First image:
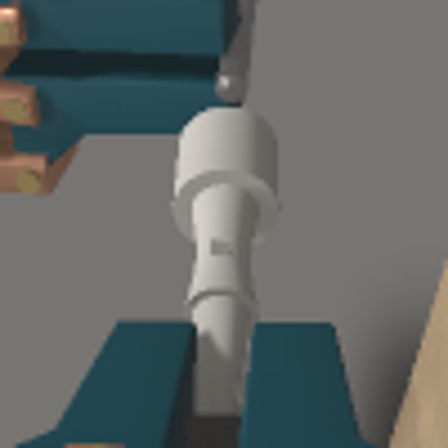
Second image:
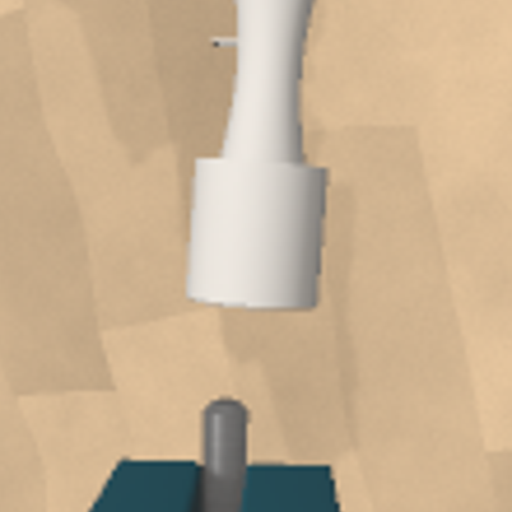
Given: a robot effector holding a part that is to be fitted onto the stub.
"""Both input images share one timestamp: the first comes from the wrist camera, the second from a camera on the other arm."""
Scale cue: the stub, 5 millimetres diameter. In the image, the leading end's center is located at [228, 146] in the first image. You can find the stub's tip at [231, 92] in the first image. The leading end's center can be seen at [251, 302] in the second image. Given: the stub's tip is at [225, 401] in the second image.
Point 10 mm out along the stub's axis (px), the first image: [227, 126]
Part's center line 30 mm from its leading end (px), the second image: [272, 31]
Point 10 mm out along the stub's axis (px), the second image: [227, 313]
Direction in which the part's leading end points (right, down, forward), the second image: [-0.08, 0.99, 0.12]
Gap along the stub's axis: 11.3 mm
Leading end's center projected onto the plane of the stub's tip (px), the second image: [249, 401]
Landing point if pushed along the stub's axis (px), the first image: [233, 107]
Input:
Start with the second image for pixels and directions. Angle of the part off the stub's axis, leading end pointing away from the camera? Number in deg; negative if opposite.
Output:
-2
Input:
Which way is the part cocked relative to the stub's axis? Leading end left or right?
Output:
Left
